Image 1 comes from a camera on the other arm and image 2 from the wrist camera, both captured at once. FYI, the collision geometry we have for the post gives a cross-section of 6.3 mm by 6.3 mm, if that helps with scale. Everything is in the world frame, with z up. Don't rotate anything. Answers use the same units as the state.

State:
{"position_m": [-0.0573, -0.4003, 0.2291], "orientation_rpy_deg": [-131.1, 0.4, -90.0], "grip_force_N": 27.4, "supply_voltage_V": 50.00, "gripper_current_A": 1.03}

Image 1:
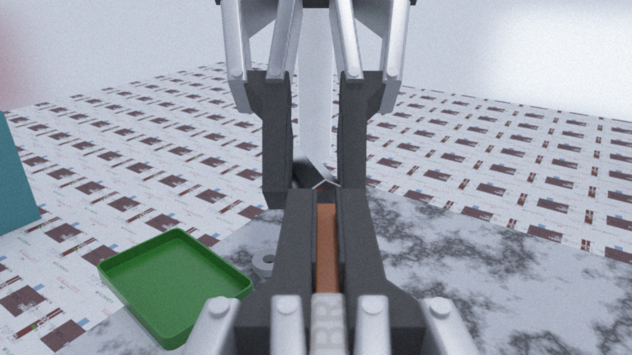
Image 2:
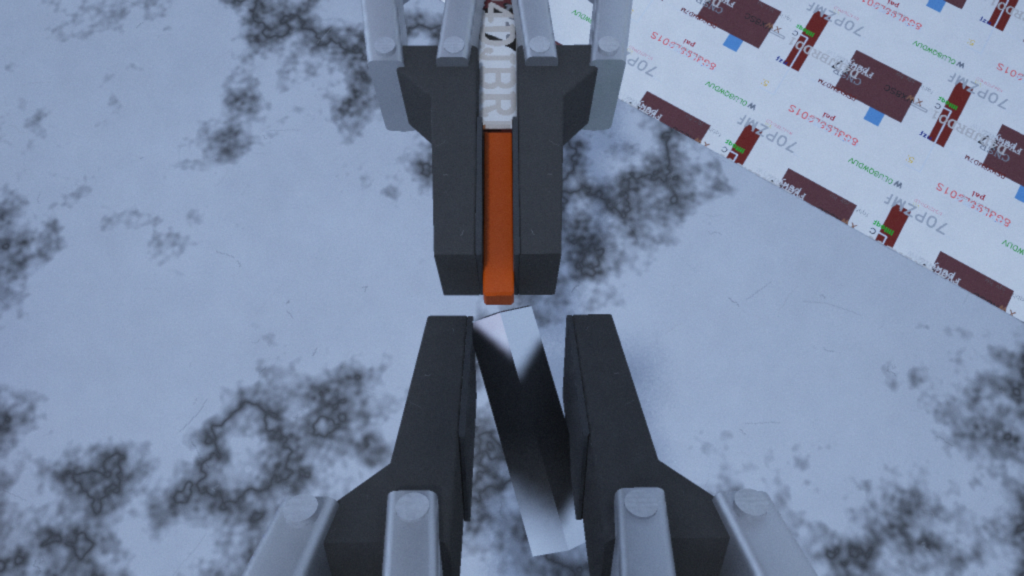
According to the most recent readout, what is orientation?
[-131.1, 0.4, -90.0]
